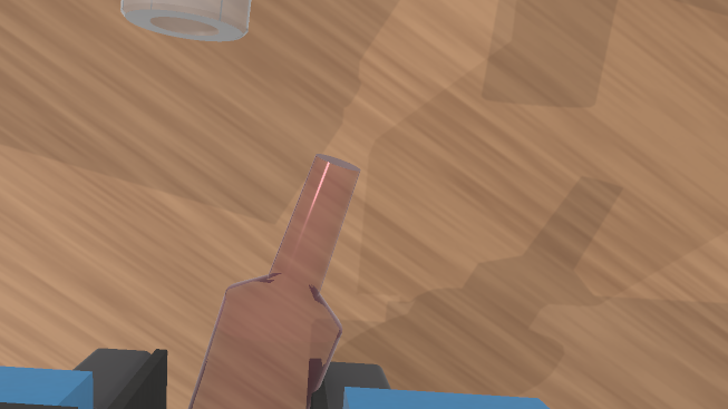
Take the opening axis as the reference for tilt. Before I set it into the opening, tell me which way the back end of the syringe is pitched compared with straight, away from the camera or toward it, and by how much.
Away from the camera by 12.0°

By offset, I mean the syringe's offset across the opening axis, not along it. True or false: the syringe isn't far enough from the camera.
False

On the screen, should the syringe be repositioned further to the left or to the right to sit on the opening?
It should be repositioned further to the left.

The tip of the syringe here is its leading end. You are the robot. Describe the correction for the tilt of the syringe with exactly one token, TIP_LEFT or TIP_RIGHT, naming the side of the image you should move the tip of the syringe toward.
TIP_LEFT

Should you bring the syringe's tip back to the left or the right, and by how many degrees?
The left, 10.9°

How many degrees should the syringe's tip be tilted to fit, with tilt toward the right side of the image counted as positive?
-10.9°
